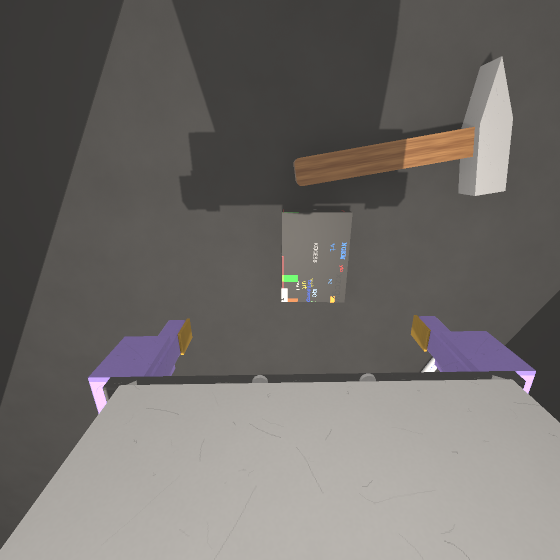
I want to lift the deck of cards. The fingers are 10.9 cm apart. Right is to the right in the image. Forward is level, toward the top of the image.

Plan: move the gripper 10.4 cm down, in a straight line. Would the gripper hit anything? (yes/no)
no
